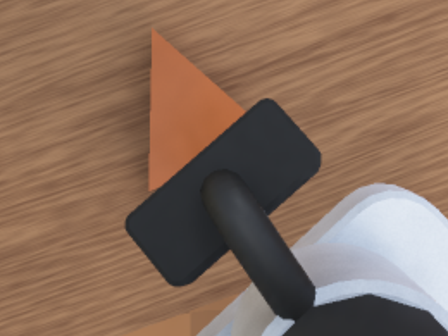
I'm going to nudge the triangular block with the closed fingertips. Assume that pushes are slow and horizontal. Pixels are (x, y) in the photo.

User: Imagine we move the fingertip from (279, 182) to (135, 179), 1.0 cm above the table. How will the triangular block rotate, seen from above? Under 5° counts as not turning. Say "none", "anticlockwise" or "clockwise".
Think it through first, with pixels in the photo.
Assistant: In the photo, it goes mostly left.
The center of mass is at (191, 117).
The push's line passes below the center of mass.
Pushing left, below the center of mass, turns it clockwise.
Answer: clockwise
